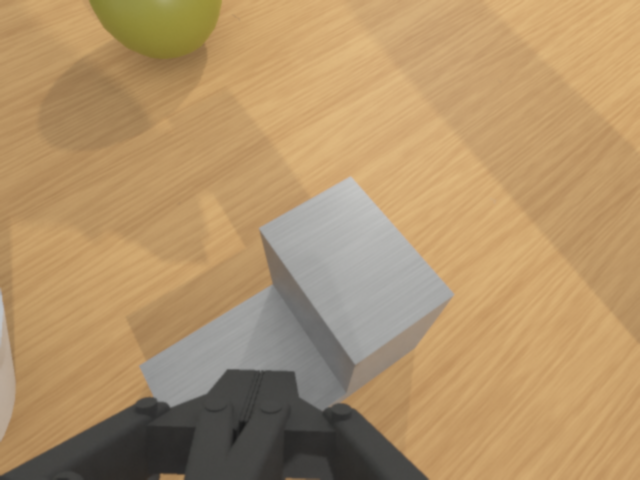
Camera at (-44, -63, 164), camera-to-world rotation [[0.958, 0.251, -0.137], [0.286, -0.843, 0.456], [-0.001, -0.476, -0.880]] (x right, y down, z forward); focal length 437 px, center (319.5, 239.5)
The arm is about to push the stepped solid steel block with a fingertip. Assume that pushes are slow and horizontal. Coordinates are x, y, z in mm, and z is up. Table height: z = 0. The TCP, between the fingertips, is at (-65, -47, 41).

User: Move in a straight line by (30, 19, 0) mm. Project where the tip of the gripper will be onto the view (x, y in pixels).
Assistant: (383, 353)

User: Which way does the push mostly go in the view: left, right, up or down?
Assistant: right

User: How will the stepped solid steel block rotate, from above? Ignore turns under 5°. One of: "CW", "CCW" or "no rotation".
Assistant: CCW

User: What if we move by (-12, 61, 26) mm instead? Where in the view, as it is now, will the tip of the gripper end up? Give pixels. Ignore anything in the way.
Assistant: (283, 148)

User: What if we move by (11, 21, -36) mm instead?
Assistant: (320, 358)

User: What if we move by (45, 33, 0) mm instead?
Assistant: (446, 323)

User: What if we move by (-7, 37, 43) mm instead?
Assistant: (265, 184)

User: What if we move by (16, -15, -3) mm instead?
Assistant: (299, 466)
